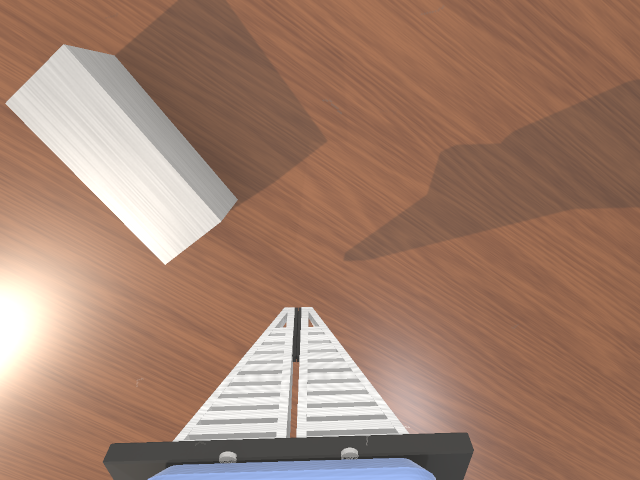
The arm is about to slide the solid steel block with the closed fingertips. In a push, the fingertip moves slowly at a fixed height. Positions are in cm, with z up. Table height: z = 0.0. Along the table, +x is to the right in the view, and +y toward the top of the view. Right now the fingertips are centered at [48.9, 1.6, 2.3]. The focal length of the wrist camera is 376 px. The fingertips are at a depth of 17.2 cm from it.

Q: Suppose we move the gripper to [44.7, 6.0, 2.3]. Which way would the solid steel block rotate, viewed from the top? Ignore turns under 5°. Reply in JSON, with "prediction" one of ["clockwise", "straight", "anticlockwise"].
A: {"prediction": "straight"}
